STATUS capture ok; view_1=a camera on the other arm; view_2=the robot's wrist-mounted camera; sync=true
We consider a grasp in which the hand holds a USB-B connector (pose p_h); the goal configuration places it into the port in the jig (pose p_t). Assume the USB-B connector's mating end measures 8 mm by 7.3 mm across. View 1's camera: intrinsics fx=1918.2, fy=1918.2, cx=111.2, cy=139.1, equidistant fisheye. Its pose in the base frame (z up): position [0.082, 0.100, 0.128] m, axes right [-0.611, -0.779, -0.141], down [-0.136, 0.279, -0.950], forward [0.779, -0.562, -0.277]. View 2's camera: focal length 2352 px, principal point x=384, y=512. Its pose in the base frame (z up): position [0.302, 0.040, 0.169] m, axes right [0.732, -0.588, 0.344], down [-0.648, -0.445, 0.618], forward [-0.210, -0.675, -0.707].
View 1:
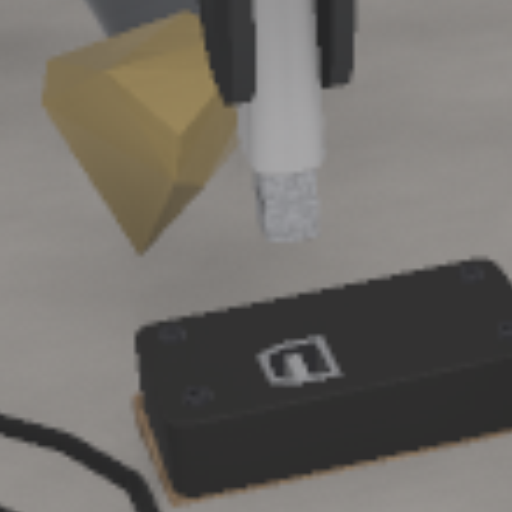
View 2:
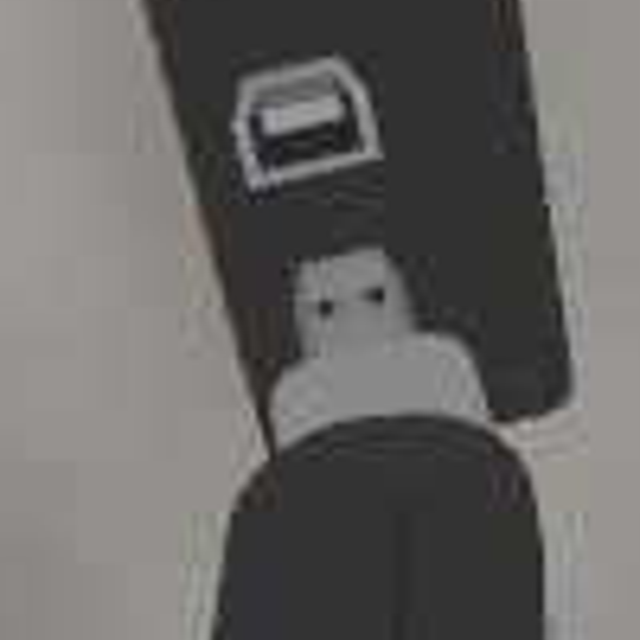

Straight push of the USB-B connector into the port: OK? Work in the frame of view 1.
Yes. It's lined up and straight, so push it straight in.
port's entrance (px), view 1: x=297, y=362
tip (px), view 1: x=287, y=228
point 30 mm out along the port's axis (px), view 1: x=284, y=183
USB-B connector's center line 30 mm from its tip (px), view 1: x=272, y=34
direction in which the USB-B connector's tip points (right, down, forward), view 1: [0.11, 0.89, 0.45]
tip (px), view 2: x=347, y=292
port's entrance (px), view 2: x=303, y=120
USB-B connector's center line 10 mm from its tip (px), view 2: x=369, y=379
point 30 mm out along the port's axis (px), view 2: x=363, y=355
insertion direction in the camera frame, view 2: [-0.17, -0.67, 0.72]
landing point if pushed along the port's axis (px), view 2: x=303, y=120
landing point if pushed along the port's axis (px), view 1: x=297, y=362
